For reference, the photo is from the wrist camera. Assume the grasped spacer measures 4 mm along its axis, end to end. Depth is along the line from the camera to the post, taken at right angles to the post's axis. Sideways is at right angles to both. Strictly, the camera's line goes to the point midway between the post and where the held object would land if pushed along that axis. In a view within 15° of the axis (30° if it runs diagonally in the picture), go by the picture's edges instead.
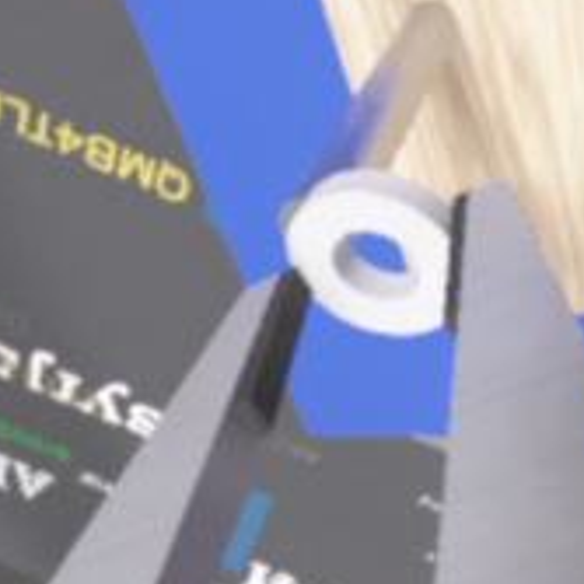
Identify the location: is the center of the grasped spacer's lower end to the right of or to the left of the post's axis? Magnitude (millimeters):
Right, 8.1 mm
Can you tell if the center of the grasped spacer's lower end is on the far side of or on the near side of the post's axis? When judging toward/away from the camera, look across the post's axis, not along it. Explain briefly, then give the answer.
Leading end at (387, 240), post at (316, 229)
Gap along the axis ≈ 5.1 mm
Pushed straight on, it lands at (400, 211)
Its miss has a component of 52.8 px to the near side
Scale that way ≈ 6.12 px/mm
Offset = 52.8 / 6.12 = 8.6 mm
Answer: Near side
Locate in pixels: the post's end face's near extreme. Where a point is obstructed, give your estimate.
(329, 202)
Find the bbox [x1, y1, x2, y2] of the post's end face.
[279, 197, 353, 259]
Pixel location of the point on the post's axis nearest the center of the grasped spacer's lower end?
(300, 257)
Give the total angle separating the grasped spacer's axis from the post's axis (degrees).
3°
